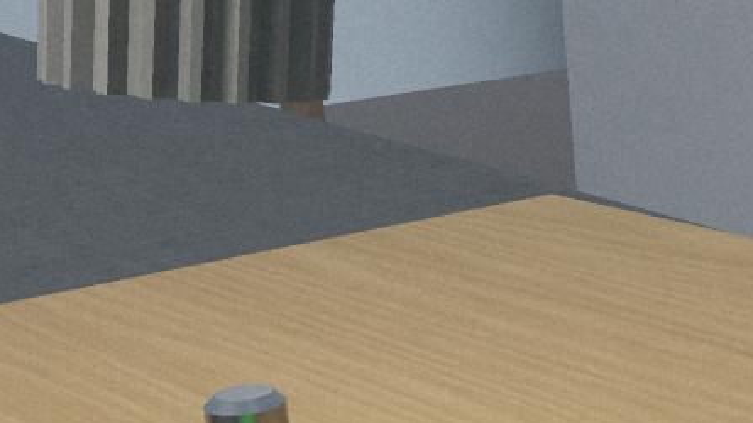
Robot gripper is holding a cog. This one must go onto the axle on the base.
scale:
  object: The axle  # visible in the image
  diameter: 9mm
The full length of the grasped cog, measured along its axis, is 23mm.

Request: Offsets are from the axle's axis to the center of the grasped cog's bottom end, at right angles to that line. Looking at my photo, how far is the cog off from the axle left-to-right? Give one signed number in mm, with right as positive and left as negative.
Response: -2 mm
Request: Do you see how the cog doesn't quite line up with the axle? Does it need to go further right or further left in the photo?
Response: It needs to go further right.
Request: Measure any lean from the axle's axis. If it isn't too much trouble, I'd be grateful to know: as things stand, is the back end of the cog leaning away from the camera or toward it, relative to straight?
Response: Away
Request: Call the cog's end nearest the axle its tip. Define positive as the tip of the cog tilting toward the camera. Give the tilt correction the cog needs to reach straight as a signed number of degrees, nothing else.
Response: -2
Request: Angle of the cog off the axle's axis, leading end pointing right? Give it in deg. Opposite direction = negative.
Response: -9
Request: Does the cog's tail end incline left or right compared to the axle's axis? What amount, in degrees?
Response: Right, 9°
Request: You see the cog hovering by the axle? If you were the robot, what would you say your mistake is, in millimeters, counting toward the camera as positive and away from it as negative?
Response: -11 mm
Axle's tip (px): (243, 392)
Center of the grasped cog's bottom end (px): (185, 87)
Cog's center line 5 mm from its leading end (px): (187, 40)
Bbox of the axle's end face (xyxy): [213, 383, 273, 400]
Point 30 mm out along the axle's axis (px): (208, 114)
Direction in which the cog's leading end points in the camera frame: [-0.08, 0.97, 0.24]
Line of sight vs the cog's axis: 85°
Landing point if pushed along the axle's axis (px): (222, 369)
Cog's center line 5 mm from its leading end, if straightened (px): (179, 40)
